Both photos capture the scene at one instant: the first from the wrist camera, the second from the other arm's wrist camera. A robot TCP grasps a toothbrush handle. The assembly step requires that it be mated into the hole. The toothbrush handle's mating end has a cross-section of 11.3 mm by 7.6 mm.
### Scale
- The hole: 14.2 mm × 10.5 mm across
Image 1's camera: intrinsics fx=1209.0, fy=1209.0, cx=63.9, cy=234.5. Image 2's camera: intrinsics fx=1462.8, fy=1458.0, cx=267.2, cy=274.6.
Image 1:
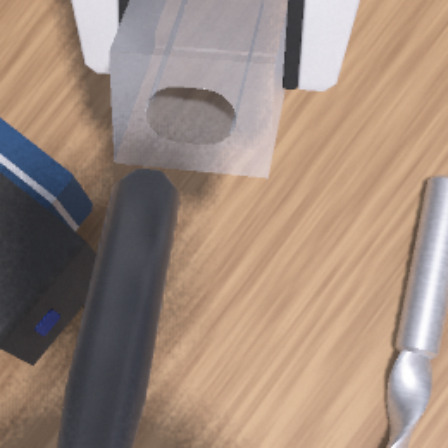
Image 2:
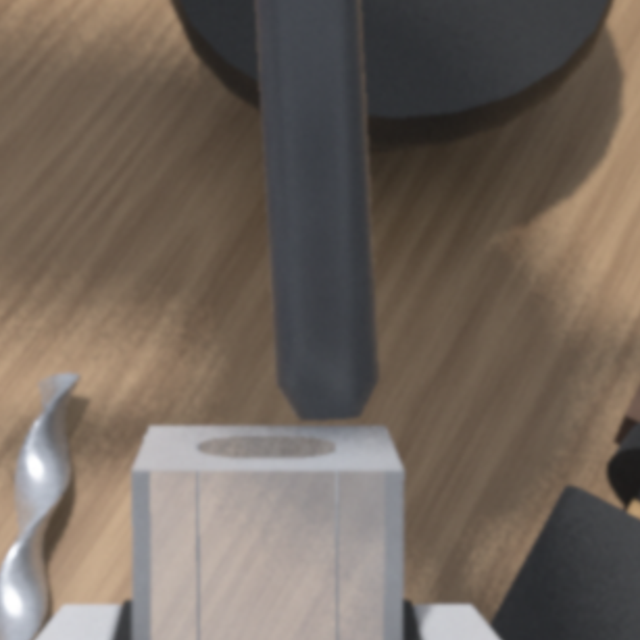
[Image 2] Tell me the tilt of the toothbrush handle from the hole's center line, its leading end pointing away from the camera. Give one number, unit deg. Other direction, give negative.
-4
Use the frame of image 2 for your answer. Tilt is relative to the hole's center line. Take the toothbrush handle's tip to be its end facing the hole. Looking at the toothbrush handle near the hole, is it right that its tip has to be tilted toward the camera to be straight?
No
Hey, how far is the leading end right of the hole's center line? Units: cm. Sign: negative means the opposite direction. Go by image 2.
0.64
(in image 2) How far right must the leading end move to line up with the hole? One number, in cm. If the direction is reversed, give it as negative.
-0.64
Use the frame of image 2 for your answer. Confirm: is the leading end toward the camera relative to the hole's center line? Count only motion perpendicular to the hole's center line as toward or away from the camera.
no
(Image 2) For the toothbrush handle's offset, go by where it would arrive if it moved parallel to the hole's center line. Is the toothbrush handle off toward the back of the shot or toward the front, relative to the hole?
Toward the back
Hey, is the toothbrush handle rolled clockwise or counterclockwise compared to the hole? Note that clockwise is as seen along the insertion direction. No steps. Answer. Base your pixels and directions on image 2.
clockwise
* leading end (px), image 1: (149, 179)
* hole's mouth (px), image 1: (190, 116)
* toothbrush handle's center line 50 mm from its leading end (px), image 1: (98, 427)
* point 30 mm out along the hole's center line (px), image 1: (154, 240)
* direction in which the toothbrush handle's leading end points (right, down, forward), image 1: [0.19, -0.70, 0.69]
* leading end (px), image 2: (329, 417)
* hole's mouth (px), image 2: (267, 446)
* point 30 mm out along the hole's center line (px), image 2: (267, 144)
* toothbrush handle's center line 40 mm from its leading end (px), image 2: (310, 48)
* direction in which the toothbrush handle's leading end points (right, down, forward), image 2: [0.05, 1.00, 0.02]
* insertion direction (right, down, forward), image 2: [0.00, 1.00, 0.09]
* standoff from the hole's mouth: 0.04 cm
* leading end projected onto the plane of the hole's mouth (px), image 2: (329, 421)
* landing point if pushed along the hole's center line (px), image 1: (149, 177)
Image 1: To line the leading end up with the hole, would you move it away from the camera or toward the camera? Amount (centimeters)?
toward, 1.43 cm
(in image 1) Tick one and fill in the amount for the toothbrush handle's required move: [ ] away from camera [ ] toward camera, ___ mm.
Toward camera, 14.3 mm
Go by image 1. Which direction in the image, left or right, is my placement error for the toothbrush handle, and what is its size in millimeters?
Left, 3.3 mm
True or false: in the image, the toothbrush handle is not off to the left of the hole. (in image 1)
False
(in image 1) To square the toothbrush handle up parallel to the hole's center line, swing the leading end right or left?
right
